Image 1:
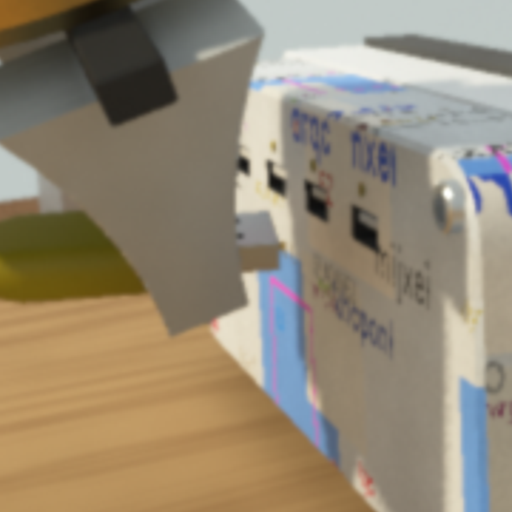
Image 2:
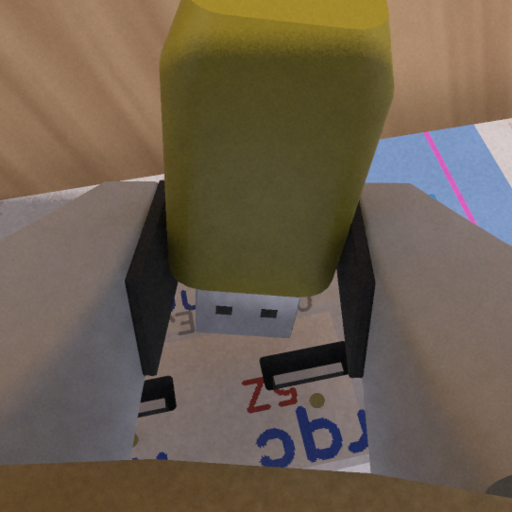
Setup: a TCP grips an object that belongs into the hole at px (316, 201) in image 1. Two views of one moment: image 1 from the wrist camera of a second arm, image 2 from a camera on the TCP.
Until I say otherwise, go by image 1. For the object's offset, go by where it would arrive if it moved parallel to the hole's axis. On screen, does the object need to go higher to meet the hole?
Yes

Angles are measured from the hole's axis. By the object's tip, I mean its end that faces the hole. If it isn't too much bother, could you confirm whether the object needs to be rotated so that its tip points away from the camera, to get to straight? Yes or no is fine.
Yes

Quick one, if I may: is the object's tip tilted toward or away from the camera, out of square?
Toward

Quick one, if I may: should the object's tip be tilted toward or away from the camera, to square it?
Away

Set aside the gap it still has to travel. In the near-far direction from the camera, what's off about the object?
It's too near the camera.
